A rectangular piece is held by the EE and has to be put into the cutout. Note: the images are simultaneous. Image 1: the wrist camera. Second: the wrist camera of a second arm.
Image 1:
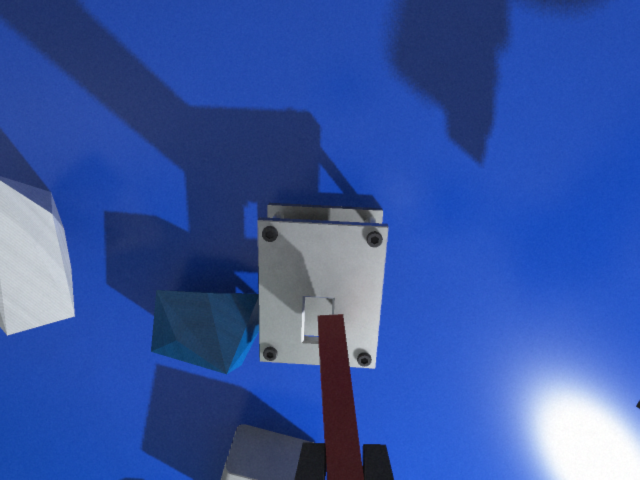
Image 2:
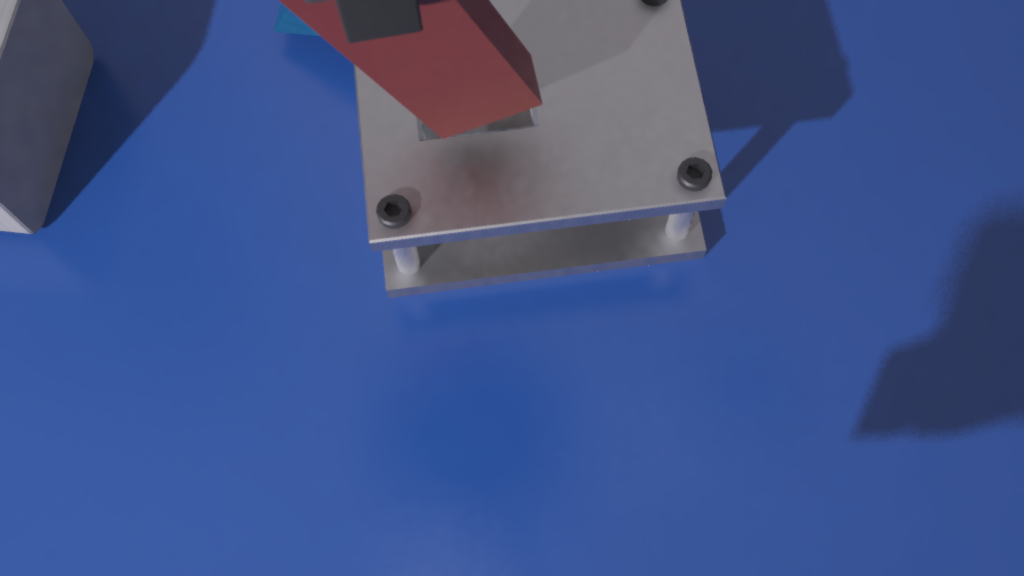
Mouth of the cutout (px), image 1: (317,320)
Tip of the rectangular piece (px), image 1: (330,328)
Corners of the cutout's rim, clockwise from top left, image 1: (304,297), (332,299), (330,343), (303,341)
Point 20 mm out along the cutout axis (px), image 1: (314,345)
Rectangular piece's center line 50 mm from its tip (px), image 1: (341,446)
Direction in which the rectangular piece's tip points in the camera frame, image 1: [-0.06, -0.62, 0.78]
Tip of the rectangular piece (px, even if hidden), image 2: (488,99)
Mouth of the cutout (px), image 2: (475,103)
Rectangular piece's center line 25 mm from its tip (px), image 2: (437,45)
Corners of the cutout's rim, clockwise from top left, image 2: (417,83), (526,70), (534,122), (423,136)
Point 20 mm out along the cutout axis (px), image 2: (469,45)
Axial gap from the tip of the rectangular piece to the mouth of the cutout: 10.3 mm
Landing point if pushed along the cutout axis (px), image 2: (490,126)
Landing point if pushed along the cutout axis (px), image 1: (331,316)
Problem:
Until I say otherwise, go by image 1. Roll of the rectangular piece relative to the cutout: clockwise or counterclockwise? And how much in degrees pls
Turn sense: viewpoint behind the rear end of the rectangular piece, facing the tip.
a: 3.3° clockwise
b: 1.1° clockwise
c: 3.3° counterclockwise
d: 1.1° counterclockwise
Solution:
c
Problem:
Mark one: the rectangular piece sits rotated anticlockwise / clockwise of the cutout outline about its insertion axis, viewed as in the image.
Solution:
anticlockwise
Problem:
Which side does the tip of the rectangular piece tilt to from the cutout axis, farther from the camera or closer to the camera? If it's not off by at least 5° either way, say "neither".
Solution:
Closer
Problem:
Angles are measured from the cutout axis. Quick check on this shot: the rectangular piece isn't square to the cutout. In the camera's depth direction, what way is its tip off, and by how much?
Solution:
Toward the camera, 19.1°
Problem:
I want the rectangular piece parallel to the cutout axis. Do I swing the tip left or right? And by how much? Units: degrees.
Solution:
Right, 7.2°
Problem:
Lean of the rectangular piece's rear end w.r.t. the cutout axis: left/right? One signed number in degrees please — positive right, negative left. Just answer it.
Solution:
7.2
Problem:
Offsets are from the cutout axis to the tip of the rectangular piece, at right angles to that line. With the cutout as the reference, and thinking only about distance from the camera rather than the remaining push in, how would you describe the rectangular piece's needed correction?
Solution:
Further from the camera
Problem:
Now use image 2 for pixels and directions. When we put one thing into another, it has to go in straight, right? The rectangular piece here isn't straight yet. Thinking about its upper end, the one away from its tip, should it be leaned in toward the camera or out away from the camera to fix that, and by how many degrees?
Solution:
Out away from the camera, 7.8 degrees.
